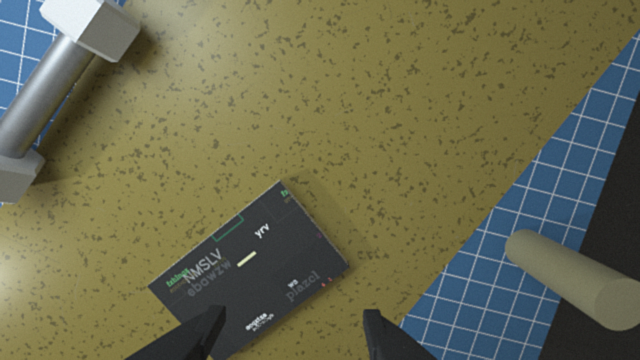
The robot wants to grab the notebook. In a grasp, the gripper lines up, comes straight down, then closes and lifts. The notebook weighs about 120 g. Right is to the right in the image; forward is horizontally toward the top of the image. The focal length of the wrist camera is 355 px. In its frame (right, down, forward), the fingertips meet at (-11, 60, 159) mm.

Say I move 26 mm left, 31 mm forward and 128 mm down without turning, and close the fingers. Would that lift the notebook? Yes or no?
No

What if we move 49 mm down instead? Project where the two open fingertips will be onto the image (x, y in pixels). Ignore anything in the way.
(248, 270) and (353, 272)

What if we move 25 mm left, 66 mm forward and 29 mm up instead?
(123, 176) and (302, 180)

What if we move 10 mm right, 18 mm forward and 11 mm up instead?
(243, 285) and (392, 288)

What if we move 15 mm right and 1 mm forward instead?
(258, 312) and (395, 315)

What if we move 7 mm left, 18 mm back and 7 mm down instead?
(217, 341) and (346, 344)
